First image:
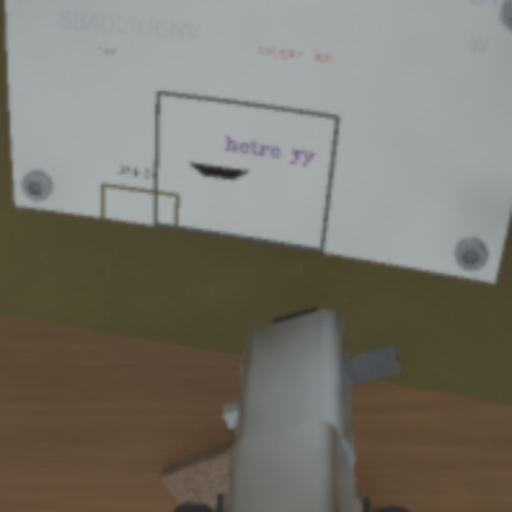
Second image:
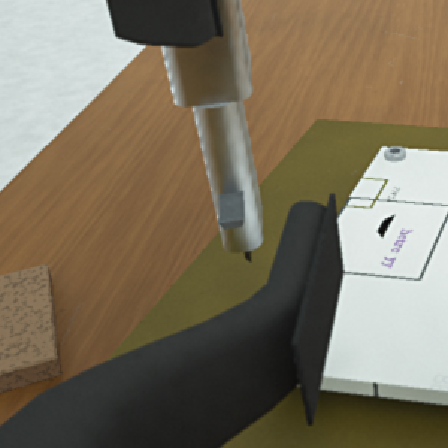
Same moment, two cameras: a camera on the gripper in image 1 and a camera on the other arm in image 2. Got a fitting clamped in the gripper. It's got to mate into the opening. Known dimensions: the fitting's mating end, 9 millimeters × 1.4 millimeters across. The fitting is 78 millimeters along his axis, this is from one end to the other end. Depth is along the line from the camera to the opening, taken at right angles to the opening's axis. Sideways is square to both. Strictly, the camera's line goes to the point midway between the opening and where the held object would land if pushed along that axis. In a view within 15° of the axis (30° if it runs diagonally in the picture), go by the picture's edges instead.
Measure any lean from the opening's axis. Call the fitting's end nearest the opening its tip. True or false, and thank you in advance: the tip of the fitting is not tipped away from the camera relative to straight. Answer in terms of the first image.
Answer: False
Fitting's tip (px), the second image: (248, 251)
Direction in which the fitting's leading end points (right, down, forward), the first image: [0.01, -0.59, 0.81]
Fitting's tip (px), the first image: (296, 315)
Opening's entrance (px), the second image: (384, 225)

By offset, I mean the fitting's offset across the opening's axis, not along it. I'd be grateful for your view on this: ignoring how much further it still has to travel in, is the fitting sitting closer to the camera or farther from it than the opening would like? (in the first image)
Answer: farther
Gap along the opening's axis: 0.9 mm

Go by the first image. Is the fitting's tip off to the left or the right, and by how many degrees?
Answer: The left, 8°
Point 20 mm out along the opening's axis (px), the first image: (189, 220)
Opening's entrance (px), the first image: (218, 172)
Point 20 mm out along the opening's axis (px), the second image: (379, 152)
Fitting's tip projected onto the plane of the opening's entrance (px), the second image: (248, 254)
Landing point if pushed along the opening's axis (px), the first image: (296, 313)
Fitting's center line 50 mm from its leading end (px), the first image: (292, 482)

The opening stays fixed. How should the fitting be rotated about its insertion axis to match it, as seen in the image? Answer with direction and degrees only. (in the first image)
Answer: clockwise 24 degrees

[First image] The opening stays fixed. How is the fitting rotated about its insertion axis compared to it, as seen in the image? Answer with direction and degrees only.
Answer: counterclockwise 24 degrees
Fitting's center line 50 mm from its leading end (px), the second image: (211, 65)

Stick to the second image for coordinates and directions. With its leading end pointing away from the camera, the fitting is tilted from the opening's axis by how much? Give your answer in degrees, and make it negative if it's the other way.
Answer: +10

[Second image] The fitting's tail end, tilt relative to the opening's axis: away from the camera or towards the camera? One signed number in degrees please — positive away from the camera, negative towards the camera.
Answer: -10

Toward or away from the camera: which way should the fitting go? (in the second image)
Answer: Away from the camera

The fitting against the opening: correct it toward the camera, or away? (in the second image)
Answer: away
